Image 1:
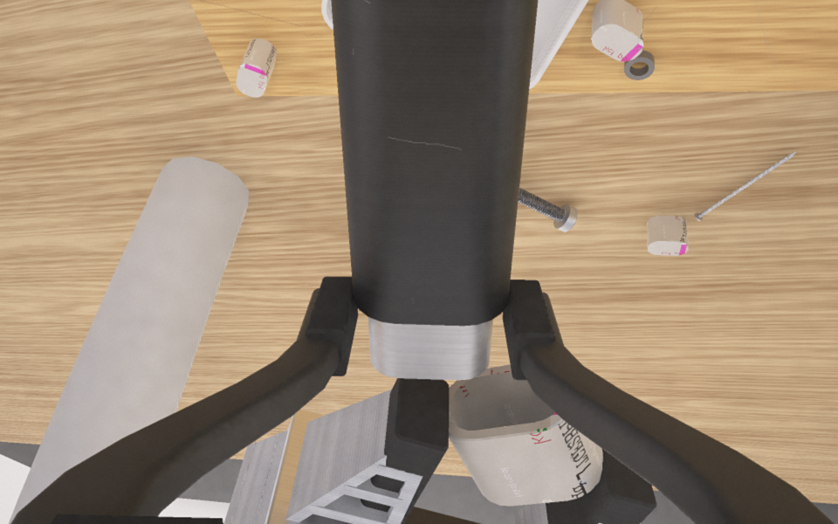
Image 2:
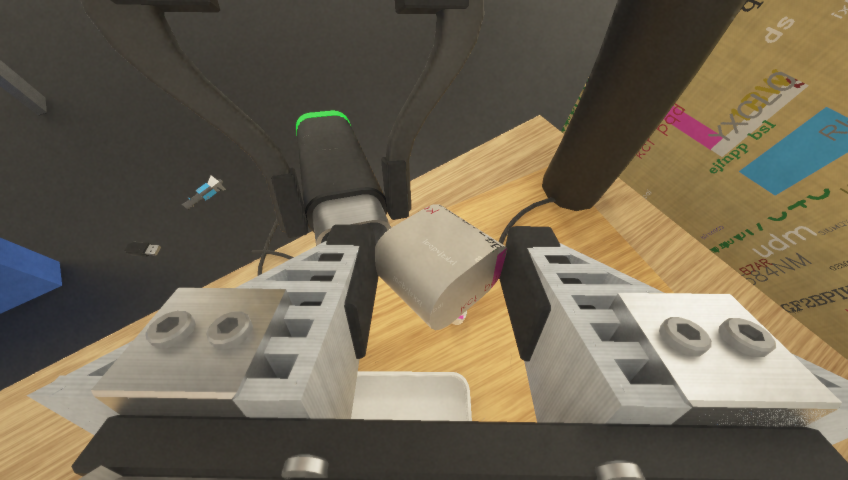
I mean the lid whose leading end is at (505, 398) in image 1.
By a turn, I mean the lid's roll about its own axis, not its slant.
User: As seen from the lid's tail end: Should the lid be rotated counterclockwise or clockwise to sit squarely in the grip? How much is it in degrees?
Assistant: 4° clockwise
